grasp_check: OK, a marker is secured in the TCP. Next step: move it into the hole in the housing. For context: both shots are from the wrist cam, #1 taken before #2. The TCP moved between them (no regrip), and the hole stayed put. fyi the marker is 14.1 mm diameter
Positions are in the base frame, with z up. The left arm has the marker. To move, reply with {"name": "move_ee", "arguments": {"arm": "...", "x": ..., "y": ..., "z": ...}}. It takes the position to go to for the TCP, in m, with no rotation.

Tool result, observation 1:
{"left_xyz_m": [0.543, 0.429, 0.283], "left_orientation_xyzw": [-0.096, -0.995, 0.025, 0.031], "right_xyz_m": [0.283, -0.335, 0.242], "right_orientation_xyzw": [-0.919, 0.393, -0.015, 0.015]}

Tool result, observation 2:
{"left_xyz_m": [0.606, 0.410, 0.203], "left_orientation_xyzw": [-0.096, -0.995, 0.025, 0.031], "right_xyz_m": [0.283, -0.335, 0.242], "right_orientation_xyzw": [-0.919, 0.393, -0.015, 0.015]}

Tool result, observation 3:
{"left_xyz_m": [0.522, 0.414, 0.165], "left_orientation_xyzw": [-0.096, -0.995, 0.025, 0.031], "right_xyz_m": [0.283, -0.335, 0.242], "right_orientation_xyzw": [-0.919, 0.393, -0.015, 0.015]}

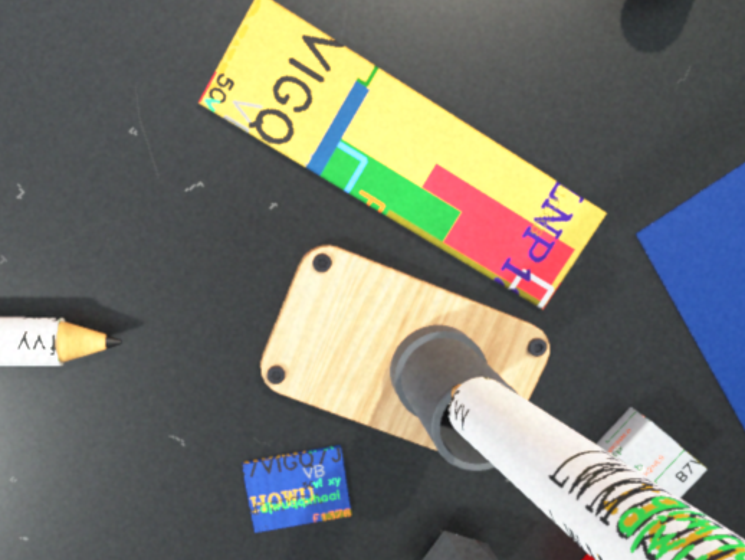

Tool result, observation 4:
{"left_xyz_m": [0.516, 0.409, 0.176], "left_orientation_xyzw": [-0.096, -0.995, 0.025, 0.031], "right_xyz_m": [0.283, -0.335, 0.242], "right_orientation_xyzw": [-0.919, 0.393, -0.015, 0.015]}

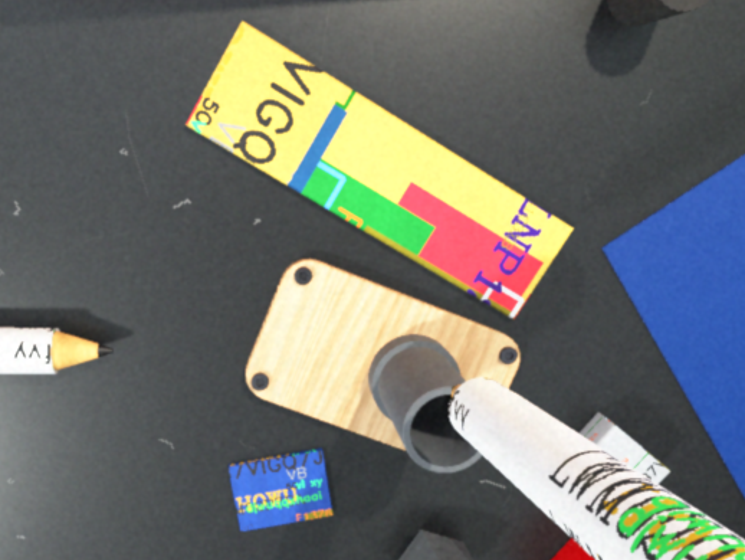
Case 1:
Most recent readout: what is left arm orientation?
[-0.096, -0.995, 0.025, 0.031]
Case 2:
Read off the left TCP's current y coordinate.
0.409 m
